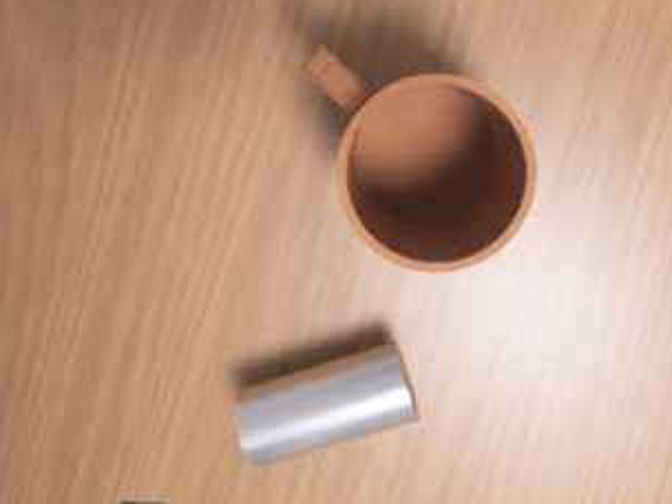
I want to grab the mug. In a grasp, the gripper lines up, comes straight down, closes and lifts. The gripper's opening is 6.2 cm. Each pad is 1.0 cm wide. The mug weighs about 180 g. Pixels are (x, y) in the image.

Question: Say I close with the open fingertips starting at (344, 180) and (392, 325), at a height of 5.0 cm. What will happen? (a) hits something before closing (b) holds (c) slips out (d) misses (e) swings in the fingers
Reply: a
